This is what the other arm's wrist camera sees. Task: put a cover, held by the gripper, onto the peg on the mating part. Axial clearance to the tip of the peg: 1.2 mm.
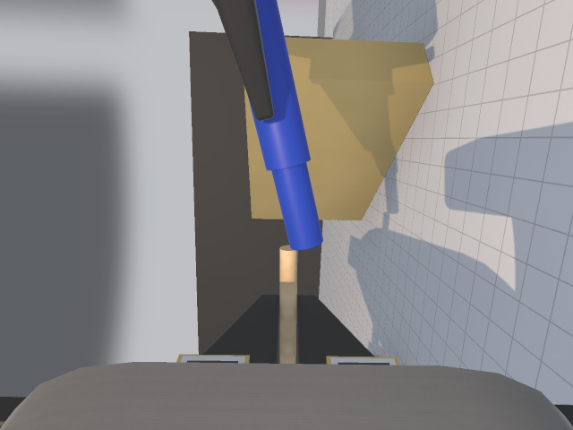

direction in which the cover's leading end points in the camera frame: [0.23, 0.94, 0.26]
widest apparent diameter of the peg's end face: 18 px
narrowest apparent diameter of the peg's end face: 6 px
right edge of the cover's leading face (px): [323, 240]
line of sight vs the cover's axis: 71°
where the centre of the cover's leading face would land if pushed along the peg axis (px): [306, 248]
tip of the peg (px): [288, 247]
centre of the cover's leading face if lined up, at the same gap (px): [288, 243]
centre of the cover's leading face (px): [306, 244]
